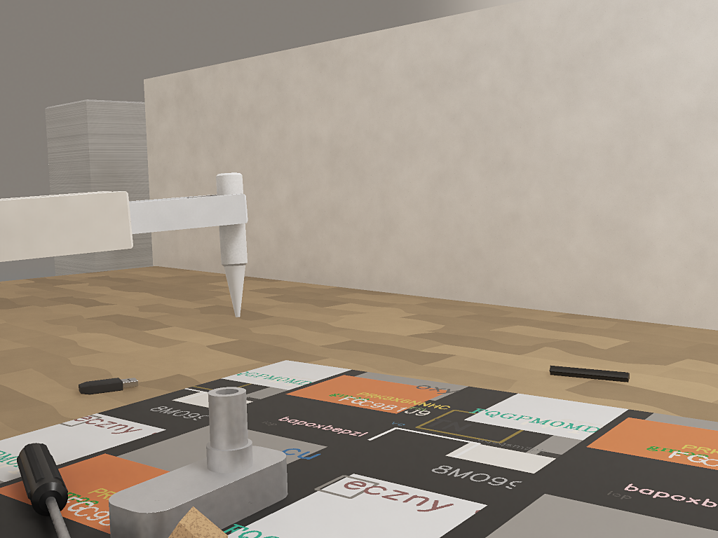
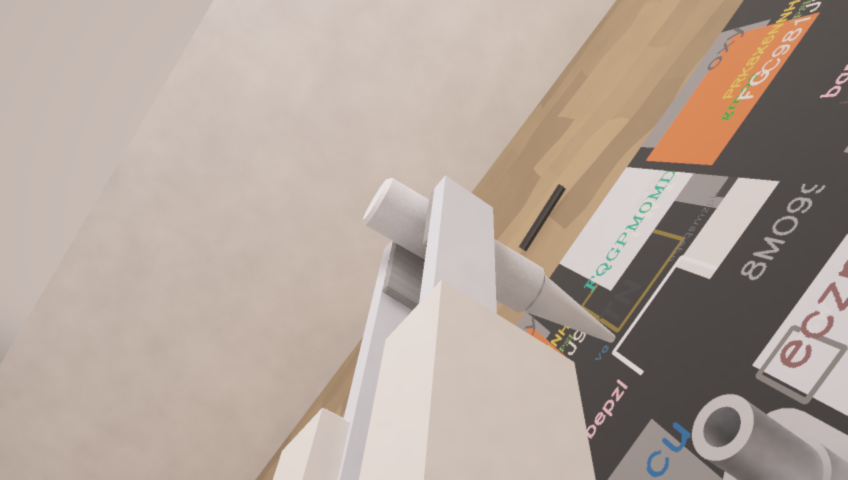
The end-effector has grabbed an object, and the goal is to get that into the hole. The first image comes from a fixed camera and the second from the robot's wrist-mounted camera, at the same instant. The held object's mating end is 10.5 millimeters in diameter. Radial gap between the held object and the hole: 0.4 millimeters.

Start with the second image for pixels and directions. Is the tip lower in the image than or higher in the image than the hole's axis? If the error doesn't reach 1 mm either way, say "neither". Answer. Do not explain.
Higher

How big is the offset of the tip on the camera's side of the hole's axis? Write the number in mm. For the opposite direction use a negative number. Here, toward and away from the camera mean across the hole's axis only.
-6.5

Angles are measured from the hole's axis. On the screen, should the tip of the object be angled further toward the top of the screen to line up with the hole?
No

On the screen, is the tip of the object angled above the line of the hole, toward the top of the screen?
Yes

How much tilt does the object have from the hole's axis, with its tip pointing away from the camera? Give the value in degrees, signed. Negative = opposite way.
-2.1

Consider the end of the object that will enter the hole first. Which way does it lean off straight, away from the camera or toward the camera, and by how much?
Toward the camera, 2.1°
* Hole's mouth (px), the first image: (227, 391)
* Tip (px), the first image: (237, 316)
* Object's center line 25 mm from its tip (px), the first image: (234, 265)
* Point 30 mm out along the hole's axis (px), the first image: (224, 330)
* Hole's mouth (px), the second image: (721, 426)
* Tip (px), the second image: (612, 338)
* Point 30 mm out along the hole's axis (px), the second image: (636, 368)
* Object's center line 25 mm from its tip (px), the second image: (531, 291)
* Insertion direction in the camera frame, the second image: [0.81, 0.54, 0.23]
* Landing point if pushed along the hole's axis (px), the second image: (712, 407)
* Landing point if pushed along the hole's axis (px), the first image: (240, 389)

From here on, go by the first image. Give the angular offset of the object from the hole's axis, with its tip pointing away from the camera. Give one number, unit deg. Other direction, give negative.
-4.1

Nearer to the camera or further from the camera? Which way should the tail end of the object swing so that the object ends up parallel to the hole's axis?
Nearer
